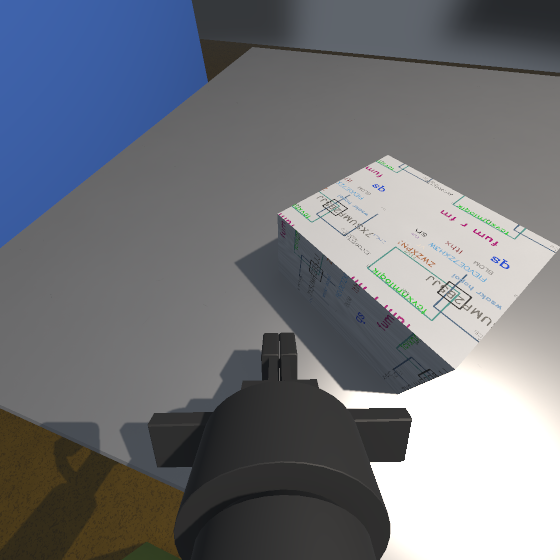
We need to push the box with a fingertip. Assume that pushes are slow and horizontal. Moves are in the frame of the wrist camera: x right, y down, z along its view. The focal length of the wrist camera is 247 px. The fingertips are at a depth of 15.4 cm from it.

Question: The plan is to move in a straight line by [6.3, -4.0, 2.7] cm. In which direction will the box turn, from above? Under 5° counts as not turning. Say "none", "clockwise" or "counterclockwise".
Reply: none

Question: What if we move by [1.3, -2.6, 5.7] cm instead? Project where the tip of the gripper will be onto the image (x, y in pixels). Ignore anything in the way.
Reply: [295, 298]

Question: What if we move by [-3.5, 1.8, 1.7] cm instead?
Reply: [228, 366]

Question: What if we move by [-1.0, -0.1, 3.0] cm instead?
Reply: [266, 333]

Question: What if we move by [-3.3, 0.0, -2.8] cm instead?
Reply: [214, 360]

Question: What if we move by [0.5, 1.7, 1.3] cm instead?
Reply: [287, 365]

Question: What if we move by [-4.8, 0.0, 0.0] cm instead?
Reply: [202, 345]
